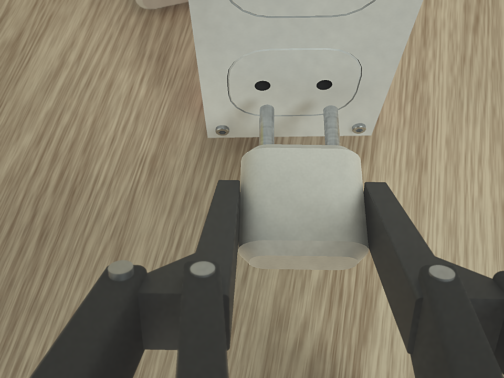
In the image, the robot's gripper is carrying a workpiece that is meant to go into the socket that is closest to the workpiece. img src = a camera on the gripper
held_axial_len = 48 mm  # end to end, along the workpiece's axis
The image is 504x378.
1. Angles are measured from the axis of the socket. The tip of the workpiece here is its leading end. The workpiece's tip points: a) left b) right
b
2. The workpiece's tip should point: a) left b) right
a
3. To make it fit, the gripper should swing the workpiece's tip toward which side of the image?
Left
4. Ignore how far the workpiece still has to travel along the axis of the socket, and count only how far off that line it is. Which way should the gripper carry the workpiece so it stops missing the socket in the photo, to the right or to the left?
It should carry it to the left.
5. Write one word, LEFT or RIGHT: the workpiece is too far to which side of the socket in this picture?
RIGHT
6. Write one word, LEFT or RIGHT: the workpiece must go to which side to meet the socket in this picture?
LEFT
